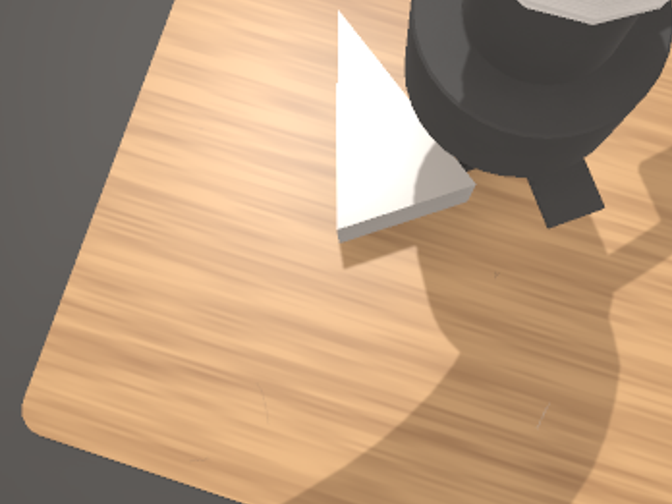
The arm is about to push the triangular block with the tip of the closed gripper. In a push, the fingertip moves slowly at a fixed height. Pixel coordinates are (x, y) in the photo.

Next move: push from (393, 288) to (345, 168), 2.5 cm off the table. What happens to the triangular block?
It slides, and turns clockwise by about 20° (seen from above).
